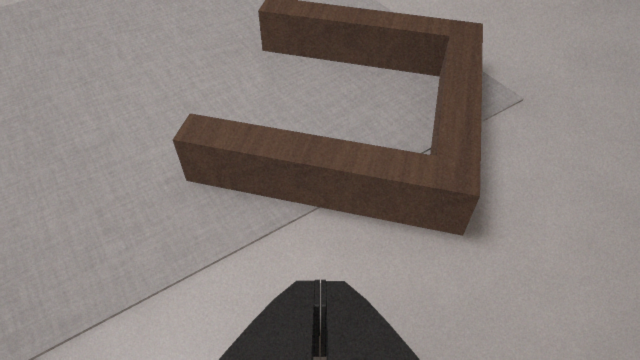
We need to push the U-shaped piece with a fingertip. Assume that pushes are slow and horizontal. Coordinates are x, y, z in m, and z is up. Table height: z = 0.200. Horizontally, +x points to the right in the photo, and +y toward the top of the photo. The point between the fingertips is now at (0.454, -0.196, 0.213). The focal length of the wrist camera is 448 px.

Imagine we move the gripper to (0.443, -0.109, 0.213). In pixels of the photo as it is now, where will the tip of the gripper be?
(295, 126)

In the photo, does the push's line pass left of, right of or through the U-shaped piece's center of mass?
Left of it

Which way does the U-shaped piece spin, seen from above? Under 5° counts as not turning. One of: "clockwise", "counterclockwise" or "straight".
clockwise
